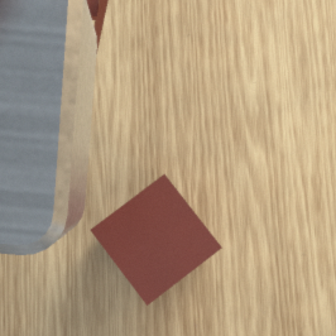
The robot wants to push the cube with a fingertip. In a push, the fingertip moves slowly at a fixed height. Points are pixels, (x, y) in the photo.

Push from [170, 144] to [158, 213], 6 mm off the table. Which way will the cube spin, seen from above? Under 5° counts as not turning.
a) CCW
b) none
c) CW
b
